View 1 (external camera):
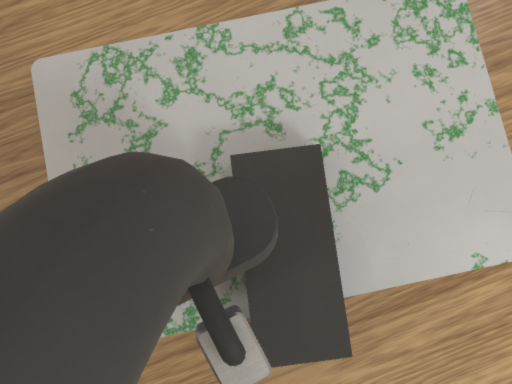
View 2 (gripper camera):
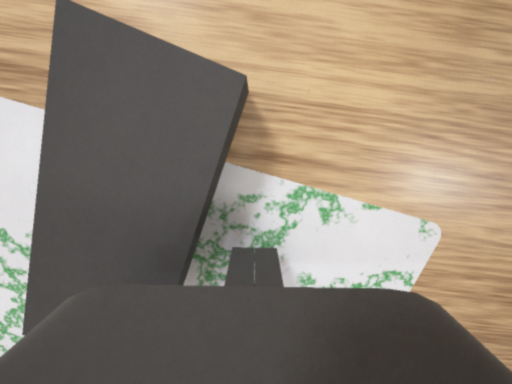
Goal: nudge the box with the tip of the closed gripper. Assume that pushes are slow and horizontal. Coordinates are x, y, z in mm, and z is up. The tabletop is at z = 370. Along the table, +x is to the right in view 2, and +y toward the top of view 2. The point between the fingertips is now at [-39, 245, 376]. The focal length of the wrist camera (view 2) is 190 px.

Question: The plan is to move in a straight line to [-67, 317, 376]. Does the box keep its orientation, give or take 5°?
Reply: No

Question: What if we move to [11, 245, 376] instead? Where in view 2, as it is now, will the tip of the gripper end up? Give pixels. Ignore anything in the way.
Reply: [341, 260]

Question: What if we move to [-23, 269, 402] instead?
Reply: [293, 247]

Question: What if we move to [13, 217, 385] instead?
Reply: [346, 314]
